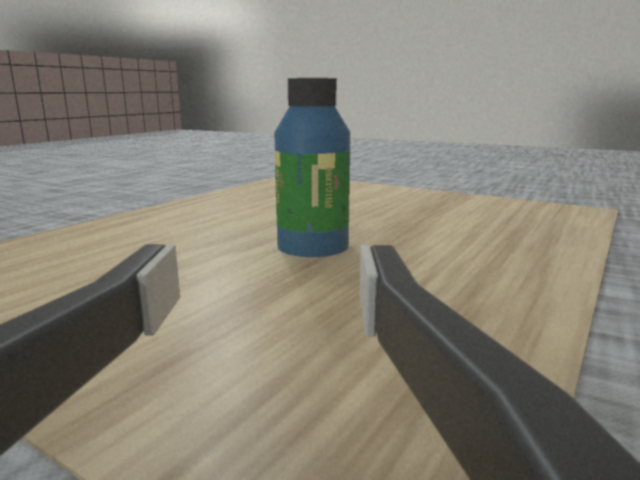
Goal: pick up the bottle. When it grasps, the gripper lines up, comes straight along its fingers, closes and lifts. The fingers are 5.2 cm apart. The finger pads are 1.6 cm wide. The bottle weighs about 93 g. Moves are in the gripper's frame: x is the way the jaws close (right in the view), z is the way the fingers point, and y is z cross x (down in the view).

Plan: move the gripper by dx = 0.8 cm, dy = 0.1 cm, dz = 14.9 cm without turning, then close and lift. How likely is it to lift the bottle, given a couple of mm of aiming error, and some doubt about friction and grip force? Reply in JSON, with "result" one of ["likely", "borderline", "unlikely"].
{"result": "borderline"}

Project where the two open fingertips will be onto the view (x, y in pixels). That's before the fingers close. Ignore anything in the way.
(266, 181) and (356, 181)

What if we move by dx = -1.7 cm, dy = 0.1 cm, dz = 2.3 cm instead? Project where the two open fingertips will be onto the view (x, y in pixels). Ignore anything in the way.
(148, 249) and (304, 249)

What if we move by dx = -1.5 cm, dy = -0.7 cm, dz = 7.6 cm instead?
(192, 194) and (313, 194)

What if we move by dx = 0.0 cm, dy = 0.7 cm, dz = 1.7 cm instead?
(194, 273) and (355, 274)

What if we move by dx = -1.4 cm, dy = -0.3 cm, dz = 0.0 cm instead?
(128, 260) and (310, 261)

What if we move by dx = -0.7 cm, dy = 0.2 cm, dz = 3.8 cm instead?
(190, 238) and (333, 238)

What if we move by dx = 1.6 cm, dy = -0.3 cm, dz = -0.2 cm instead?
(232, 264) and (418, 264)

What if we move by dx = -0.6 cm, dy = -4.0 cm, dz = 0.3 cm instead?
(146, 129) and (339, 129)

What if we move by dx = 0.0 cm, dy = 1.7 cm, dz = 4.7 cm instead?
(217, 268) and (351, 269)
